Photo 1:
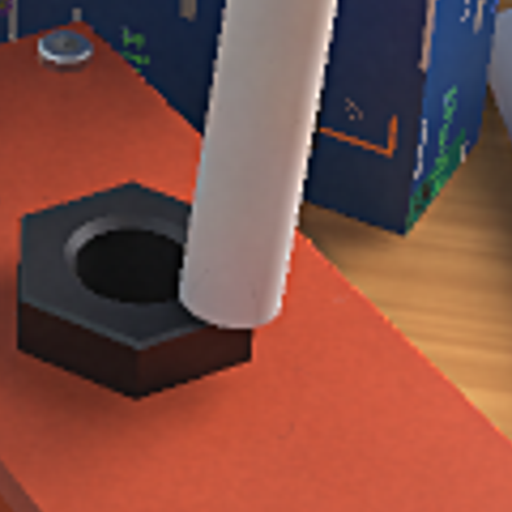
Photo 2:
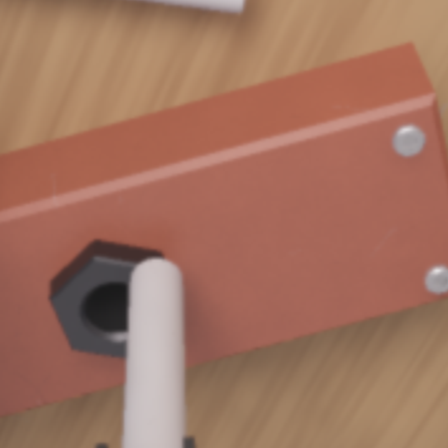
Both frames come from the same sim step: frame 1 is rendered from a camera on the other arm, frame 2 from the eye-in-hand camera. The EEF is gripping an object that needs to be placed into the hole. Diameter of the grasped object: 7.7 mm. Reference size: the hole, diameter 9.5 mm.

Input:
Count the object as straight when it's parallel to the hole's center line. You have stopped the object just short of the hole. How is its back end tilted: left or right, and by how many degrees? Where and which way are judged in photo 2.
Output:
Left, 2°

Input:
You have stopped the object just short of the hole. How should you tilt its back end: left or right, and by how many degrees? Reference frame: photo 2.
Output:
Right, 2°

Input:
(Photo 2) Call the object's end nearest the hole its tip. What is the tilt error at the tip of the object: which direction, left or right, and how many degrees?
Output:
Right, 2°

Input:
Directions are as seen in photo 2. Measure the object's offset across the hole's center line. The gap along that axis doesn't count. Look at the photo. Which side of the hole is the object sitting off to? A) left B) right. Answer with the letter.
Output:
B

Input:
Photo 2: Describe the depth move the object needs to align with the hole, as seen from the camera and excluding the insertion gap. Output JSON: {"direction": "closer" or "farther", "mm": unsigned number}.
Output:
{"direction": "farther", "mm": 5.7}

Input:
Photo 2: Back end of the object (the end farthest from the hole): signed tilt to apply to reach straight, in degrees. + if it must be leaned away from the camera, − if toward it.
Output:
4°

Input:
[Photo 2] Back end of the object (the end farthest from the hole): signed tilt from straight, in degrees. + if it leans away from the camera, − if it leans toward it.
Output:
-4°
